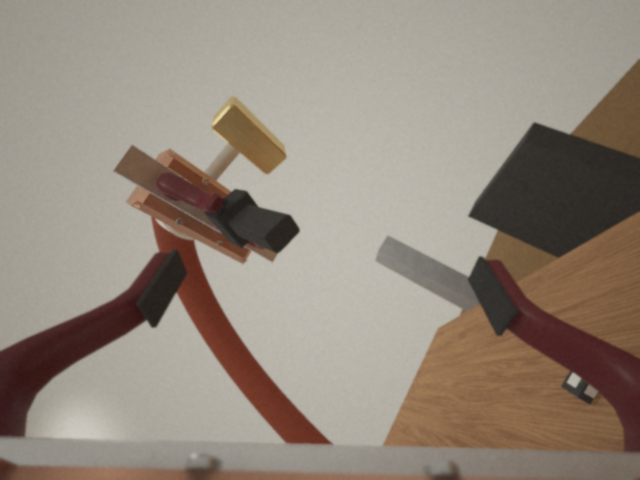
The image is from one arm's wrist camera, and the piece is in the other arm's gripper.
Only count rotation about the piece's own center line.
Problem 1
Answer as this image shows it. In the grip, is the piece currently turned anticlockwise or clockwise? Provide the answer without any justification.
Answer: Clockwise
